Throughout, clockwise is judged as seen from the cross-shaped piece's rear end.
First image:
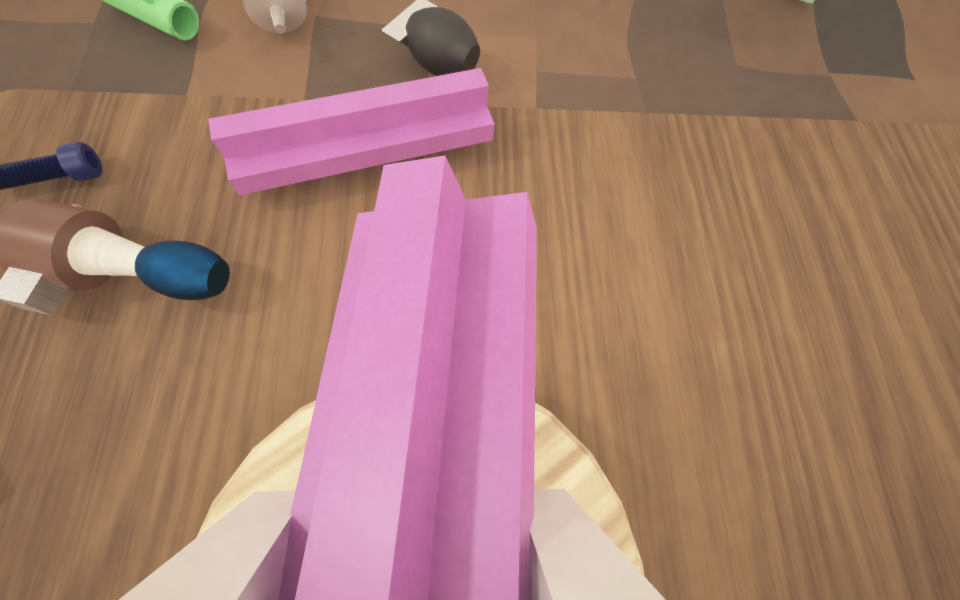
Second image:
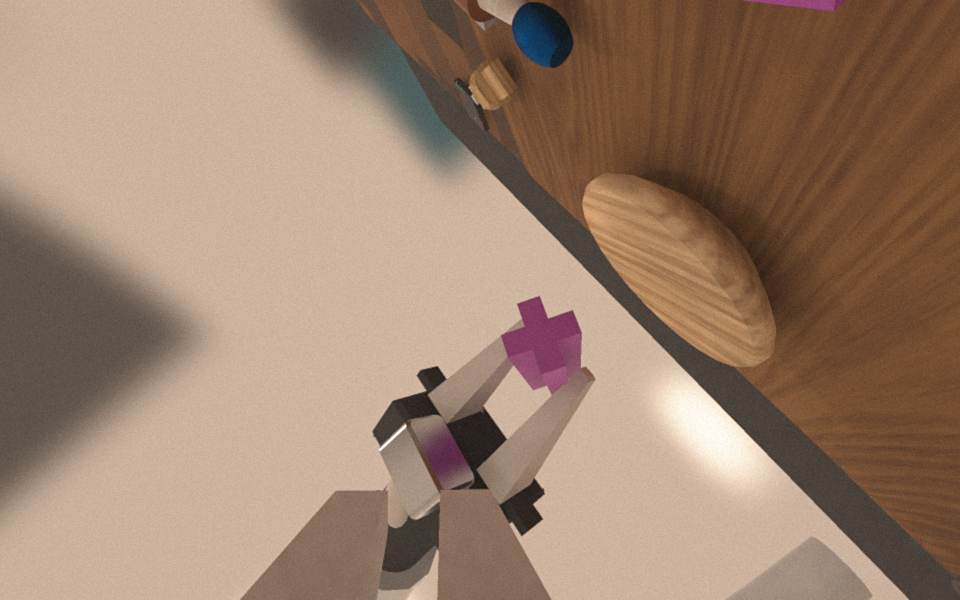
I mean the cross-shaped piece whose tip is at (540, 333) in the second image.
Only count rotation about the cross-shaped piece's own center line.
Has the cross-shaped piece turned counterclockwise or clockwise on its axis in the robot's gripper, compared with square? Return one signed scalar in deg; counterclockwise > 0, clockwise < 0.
+20

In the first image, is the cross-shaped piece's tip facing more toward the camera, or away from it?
Away
